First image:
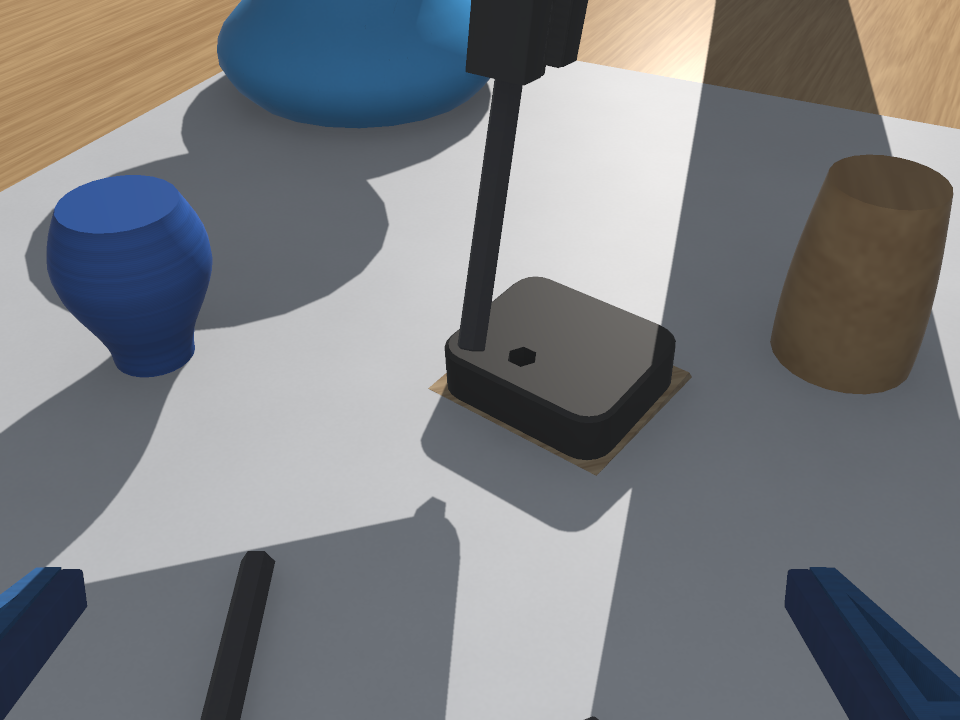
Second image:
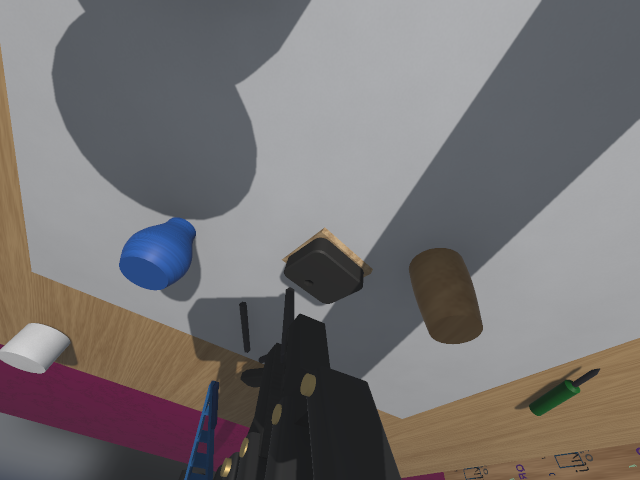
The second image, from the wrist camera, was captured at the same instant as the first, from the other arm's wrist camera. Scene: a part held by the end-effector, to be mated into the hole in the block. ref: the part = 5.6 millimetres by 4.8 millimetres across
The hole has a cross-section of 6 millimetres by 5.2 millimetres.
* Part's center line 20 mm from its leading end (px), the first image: [485, 242]
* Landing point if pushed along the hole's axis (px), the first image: [472, 371]
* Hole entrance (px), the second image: [308, 283]
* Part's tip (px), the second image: [289, 291]
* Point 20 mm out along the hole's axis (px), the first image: [521, 272]

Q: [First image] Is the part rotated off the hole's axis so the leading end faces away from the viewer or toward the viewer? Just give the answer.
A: Toward

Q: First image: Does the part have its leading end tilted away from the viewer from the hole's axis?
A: No
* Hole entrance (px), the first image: [522, 356]

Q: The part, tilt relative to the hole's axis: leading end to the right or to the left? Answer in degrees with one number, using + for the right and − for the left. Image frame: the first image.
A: -10

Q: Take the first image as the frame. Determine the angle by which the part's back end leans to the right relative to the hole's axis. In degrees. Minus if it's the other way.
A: 10
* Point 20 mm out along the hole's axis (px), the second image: [301, 312]
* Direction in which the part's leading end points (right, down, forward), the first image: [-0.14, 0.98, 0.14]

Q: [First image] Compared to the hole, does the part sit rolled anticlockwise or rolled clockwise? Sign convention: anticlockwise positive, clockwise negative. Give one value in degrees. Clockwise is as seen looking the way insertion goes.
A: 13
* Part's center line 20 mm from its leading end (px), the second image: [289, 306]
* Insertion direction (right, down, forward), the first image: [0.04, 0.75, 0.66]
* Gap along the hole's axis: 5.5 mm

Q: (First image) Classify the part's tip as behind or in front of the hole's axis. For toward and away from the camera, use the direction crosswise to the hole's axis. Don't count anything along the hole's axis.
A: In front

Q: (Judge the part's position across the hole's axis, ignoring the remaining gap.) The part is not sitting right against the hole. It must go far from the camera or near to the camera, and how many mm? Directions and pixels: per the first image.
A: Far from the camera, by 3.8 mm.
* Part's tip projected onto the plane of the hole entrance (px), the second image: [292, 283]
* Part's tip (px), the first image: [470, 349]
